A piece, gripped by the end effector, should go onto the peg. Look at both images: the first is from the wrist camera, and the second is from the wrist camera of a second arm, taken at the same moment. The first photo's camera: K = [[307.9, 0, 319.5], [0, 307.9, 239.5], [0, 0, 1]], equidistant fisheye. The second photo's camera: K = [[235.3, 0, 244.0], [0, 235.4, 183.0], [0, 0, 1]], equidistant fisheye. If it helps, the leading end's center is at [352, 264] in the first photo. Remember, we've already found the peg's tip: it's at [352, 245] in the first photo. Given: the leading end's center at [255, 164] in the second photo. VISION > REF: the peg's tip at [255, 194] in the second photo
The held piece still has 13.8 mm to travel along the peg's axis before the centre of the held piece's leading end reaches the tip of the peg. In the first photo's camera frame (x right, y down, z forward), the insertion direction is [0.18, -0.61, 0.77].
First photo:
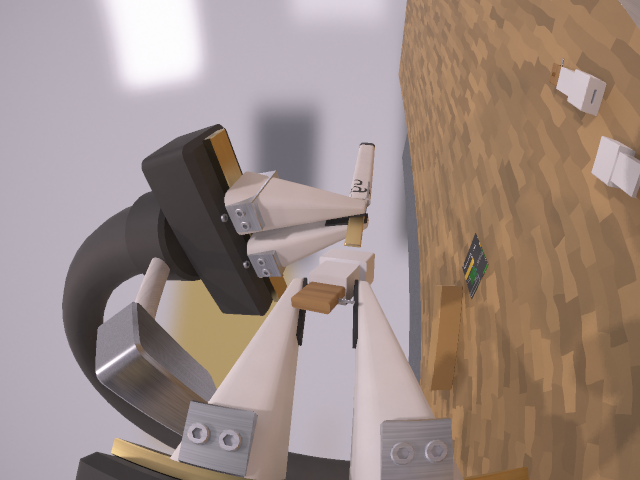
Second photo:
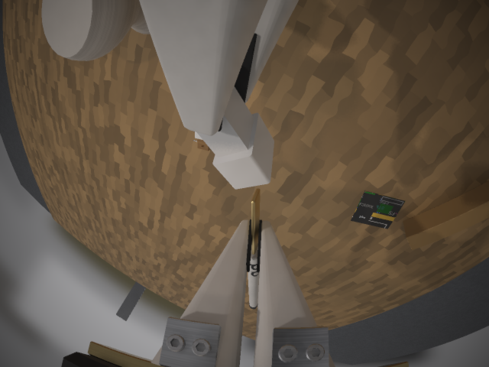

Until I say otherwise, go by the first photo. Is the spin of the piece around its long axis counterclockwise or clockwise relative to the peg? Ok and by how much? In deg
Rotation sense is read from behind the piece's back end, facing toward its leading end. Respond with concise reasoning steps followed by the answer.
Across its leading end, its midline runs from [331, 262] to [374, 267]
Matched to the peg, that would run from [332, 259] to [374, 270]
So it's rolled about 7° counterclockwise
=> Counterclockwise, 7°
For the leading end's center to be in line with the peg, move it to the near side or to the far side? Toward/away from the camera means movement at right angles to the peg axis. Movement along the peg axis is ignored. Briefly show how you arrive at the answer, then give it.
The first photo: leading end at [352, 264], peg at [352, 245]
The second photo: leading end at [255, 164], peg at [255, 194]
Let g be the gap along the axis, d the offset away from the first photo's camera, and s the offset to the right in the first photo
s ≈ 1.5 mm
In the first photo it looks 8.1 mm out along the axis: 0.63 g + 0.78 d - 0.01 s = 8.1
In the second photo it looks 10.7 mm out along the axis: 0.69 g - 0.24 d + 0.68 s = 10.7
Solving: g = 13.8 mm, d = -0.7 mm
=> Far side
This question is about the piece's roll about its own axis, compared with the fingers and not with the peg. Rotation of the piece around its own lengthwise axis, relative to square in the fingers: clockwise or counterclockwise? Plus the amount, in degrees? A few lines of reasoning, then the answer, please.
Across its leading end, its midline runs from [331, 262] to [374, 267]
Square in the fingers, that would run from [331, 261] to [374, 268]
So it's rolled about 1° counterclockwise
=> Counterclockwise, 1°
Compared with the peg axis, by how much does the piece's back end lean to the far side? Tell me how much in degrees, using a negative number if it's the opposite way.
-22
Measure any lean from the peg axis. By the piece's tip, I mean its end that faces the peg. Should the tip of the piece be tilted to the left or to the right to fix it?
The tip should be tilted to the left.
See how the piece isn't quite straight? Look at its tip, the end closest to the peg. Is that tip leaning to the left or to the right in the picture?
Right
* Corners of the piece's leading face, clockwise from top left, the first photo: [331, 247], [375, 252], [373, 282], [331, 276]
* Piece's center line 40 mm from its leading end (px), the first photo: [314, 301]
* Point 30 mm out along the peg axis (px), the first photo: [344, 292]
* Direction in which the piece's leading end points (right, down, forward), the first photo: [0.40, -0.22, 0.89]
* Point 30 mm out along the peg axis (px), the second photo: [255, 126]
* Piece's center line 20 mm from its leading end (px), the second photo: [226, 122]
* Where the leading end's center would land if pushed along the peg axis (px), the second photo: [255, 191]
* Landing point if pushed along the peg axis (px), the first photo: [355, 245]
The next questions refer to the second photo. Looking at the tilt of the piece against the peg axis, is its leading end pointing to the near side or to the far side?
Far side
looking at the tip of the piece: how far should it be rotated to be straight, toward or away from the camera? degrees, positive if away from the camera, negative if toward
-8°
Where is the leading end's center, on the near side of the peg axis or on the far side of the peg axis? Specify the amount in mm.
Far side, 1.6 mm
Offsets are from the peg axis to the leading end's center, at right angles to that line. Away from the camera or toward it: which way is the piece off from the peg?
away
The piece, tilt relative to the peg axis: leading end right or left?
Right
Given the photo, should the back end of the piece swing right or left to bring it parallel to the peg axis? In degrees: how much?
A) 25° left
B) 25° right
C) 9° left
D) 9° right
B
